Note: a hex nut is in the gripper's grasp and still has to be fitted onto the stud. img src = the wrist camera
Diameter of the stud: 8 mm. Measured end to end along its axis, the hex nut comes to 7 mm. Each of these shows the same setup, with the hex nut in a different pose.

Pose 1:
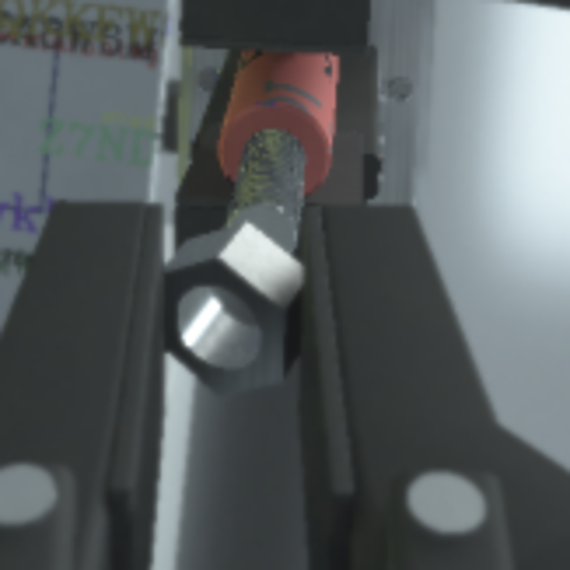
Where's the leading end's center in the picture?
(247, 288)
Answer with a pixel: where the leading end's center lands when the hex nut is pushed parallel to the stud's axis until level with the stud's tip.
(259, 217)

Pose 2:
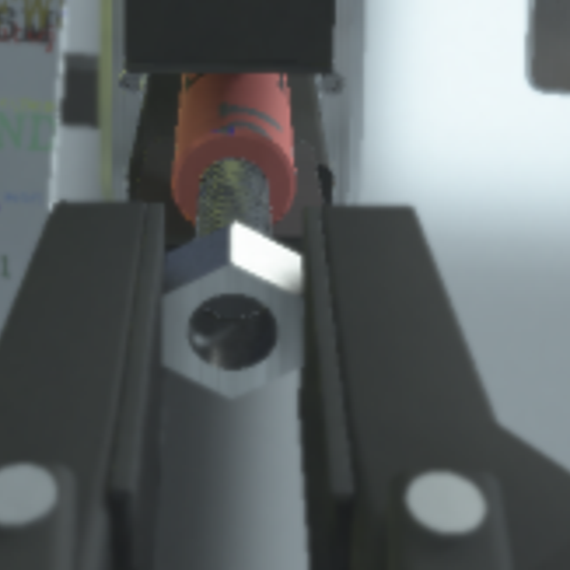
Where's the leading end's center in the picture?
(232, 286)
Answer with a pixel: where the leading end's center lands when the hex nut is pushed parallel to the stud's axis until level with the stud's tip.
(232, 285)

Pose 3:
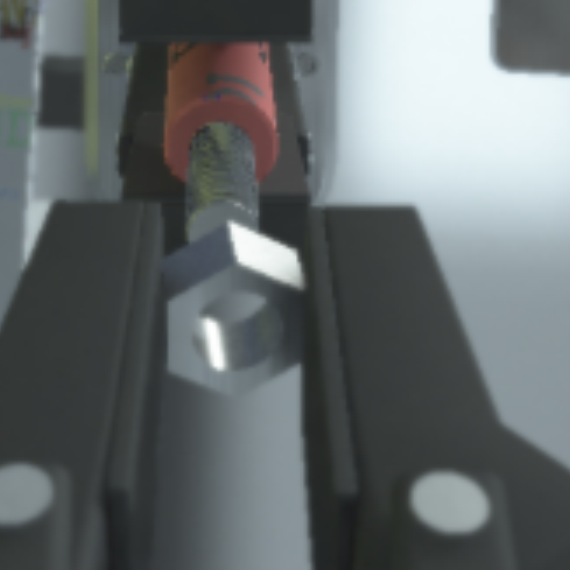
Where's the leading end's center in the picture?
(228, 286)
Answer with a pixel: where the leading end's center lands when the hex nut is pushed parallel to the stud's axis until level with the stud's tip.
(226, 222)

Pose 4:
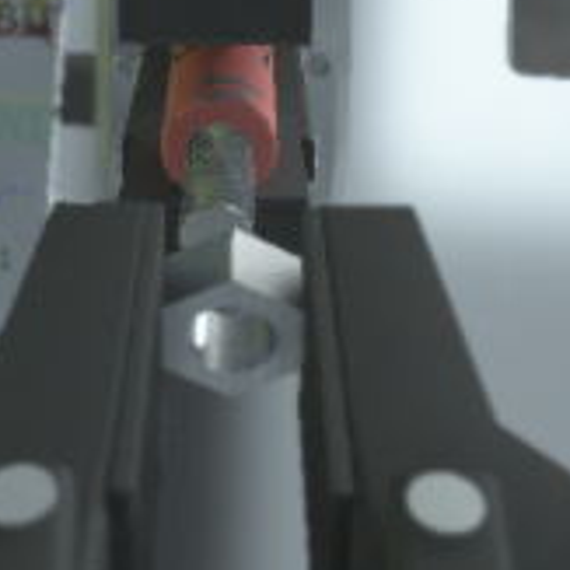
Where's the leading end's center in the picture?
(233, 284)
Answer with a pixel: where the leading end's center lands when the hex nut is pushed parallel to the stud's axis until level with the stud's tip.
(233, 229)

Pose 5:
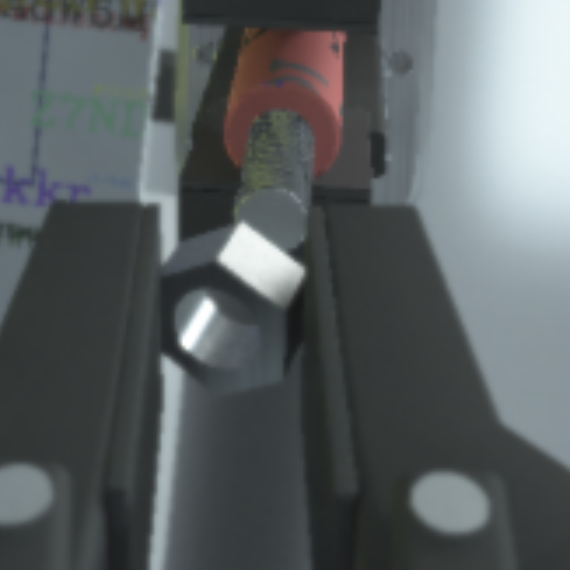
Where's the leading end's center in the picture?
(241, 287)
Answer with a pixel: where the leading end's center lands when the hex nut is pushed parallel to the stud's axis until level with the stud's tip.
(249, 235)

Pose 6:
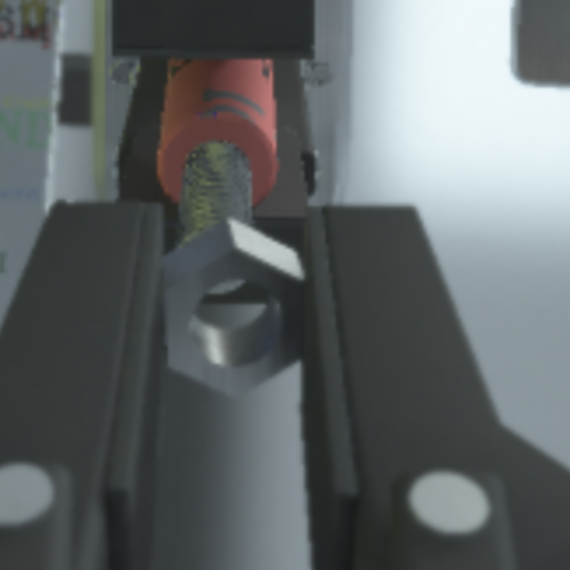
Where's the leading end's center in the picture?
(228, 288)
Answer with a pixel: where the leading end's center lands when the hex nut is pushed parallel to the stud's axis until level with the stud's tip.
(228, 263)

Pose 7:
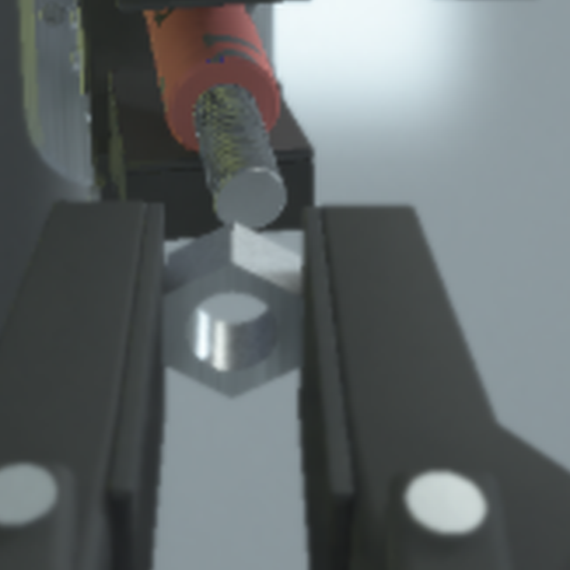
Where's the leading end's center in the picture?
(232, 286)
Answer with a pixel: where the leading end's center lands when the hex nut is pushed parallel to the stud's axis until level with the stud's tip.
(216, 215)

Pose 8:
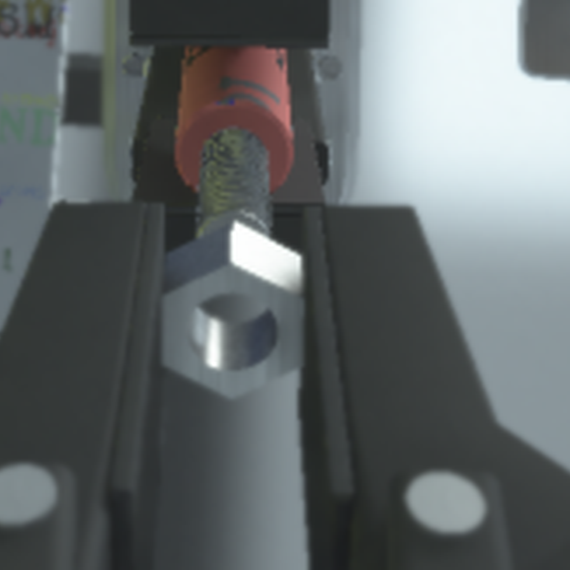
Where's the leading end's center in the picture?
(232, 286)
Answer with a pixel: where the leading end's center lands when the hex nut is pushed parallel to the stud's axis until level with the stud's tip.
(233, 245)
